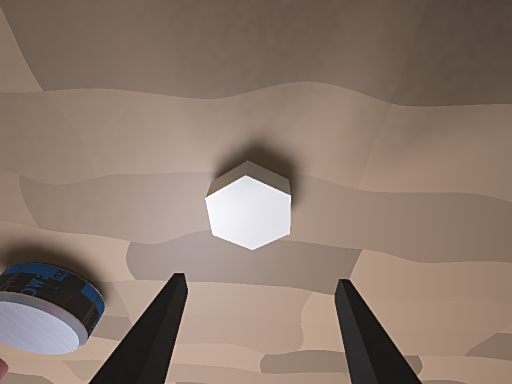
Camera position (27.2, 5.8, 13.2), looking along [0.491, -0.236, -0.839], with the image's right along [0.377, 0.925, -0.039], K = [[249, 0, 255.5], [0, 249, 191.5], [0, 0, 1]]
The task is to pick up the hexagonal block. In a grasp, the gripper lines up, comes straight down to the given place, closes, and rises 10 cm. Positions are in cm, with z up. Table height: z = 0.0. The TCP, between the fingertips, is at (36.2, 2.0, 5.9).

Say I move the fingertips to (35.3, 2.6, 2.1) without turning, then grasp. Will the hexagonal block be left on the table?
Yes

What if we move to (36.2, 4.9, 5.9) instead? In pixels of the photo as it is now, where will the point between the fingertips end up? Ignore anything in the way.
(323, 270)

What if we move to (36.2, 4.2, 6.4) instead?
(307, 283)
